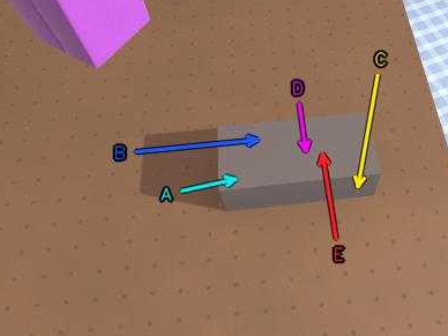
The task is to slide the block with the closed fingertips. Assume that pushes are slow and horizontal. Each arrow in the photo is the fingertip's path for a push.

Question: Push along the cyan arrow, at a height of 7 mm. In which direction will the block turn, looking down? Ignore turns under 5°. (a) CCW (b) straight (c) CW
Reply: b
